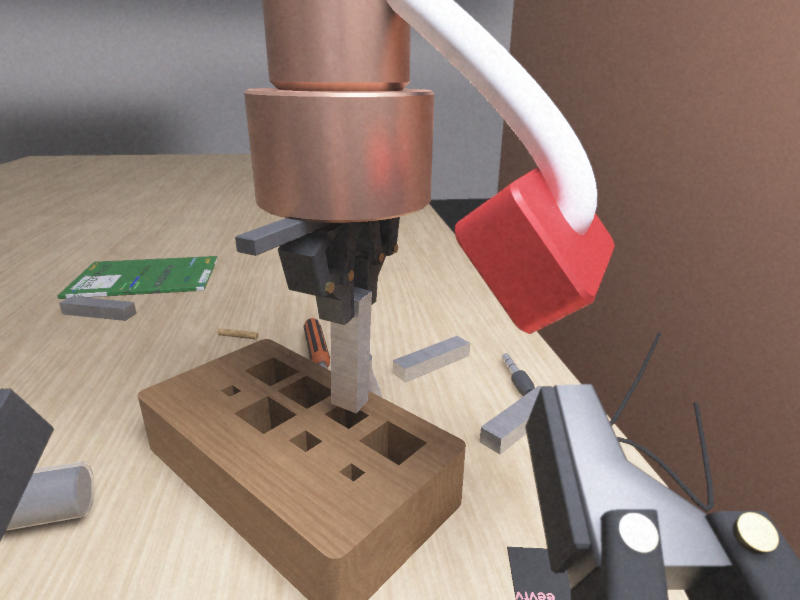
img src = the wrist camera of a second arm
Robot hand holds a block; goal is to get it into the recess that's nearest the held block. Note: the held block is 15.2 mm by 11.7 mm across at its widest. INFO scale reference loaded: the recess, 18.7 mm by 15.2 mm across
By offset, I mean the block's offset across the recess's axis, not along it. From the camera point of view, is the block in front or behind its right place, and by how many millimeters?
In front, 2 mm
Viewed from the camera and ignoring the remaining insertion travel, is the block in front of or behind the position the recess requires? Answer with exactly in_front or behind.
in_front
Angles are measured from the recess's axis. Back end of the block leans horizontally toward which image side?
Right
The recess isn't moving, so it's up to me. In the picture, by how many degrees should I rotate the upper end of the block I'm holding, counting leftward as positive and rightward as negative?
2°
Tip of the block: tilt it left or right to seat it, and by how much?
Right by 2°
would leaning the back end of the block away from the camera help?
yes
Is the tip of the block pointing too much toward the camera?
No
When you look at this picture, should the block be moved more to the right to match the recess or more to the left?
left
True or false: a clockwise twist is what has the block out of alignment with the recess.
False
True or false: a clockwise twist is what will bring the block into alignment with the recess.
True
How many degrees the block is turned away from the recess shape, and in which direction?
14° counterclockwise
